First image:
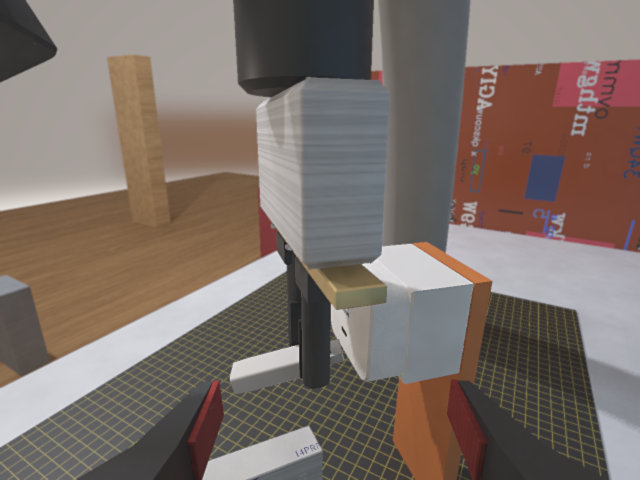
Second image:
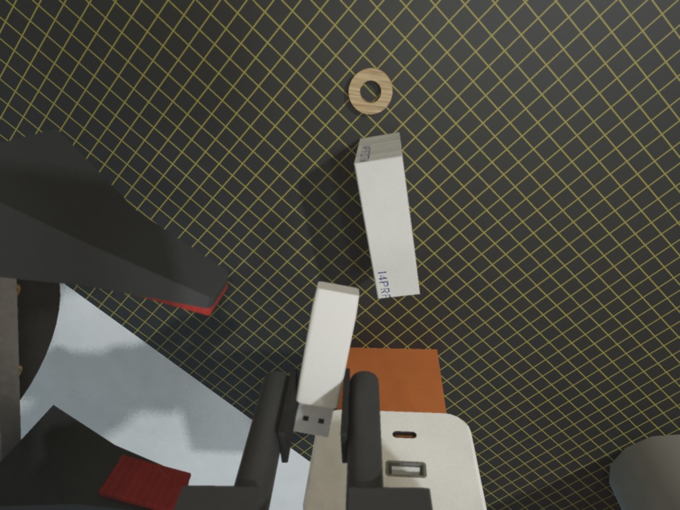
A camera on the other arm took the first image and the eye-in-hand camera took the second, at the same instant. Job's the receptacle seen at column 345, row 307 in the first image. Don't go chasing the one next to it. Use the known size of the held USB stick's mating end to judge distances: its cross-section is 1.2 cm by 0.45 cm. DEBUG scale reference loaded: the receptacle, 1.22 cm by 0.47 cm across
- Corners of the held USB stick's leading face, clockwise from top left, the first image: (339,338), (341,346), (344,361), (342,353)
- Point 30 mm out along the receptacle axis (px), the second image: (407,402)
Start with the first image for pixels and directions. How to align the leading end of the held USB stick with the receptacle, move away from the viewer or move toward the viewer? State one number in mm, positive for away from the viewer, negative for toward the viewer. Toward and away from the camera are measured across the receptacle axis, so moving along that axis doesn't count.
25
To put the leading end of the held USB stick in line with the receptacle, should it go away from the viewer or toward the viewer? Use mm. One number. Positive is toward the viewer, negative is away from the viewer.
-25
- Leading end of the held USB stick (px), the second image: (311,430)
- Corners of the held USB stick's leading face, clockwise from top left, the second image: (294,424), (328,430), (328,437), (293,431)
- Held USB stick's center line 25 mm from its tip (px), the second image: (323,364)
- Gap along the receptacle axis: 13 mm
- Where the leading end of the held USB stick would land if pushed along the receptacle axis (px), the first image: (368,345)
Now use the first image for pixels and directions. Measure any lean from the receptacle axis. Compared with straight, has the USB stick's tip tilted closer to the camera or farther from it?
Closer to the camera.
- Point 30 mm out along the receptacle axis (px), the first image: (291,315)
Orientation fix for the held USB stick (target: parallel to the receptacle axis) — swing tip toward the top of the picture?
No
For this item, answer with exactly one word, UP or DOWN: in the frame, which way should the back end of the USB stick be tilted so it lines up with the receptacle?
UP
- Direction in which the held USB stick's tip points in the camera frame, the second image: [-0.18, 0.96, 0.20]
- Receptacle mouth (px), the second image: (405,469)
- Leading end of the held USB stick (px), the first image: (341,349)
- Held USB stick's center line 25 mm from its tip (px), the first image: (289,363)
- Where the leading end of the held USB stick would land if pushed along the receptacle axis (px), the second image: (313,458)
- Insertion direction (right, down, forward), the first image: [0.96, -0.08, 0.27]
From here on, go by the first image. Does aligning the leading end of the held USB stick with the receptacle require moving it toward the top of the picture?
Yes
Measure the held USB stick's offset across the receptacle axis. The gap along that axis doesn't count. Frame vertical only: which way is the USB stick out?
Toward the bottom
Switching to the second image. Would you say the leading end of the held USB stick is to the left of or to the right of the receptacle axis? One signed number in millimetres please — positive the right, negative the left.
-32
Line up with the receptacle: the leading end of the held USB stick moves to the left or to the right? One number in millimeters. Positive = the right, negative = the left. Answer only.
32
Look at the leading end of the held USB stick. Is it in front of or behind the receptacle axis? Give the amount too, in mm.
5 mm behind
